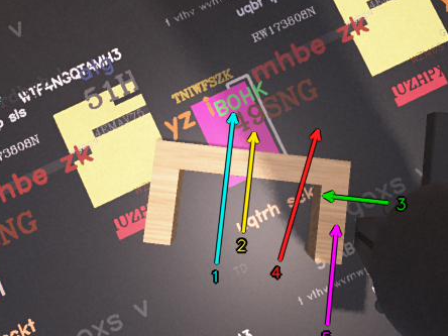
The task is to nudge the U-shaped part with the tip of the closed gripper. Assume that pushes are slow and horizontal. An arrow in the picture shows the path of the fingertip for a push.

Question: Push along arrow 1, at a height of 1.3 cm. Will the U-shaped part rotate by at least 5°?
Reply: Yes
